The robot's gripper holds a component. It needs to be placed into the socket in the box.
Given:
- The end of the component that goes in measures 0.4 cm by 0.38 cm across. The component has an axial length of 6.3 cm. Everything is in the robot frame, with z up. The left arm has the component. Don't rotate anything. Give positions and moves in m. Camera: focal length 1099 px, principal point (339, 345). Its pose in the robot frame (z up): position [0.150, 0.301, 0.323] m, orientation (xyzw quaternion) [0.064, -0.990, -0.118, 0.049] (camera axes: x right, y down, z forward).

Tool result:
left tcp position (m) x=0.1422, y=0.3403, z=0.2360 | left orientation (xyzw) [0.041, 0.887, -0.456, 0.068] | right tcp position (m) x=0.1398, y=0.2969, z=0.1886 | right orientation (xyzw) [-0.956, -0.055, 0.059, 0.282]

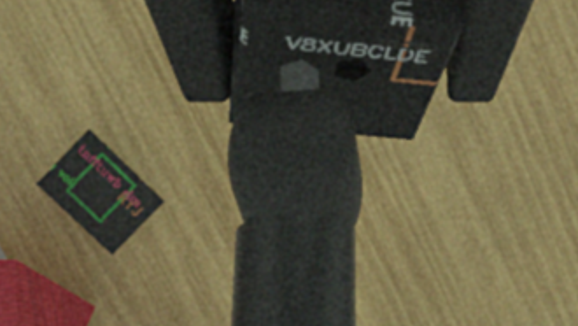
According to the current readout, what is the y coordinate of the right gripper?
0.2969 m
